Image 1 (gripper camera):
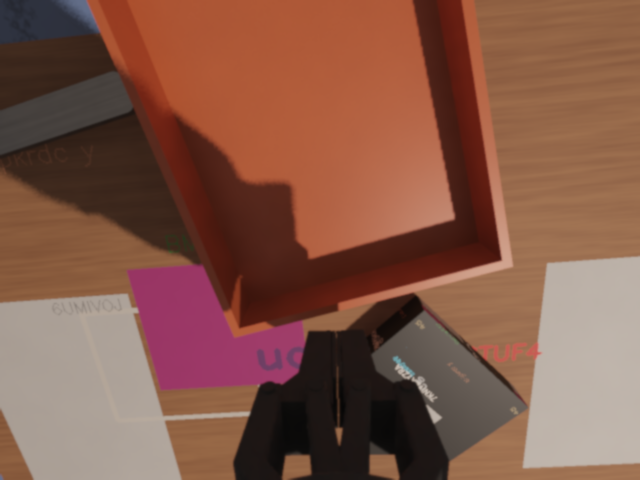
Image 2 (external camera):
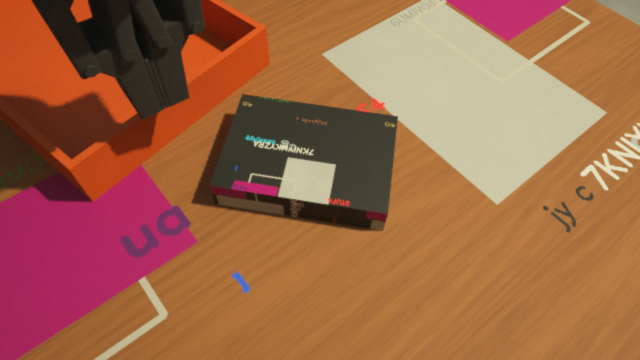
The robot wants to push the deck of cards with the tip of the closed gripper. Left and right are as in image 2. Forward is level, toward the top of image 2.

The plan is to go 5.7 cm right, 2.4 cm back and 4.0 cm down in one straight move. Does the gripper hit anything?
Yes
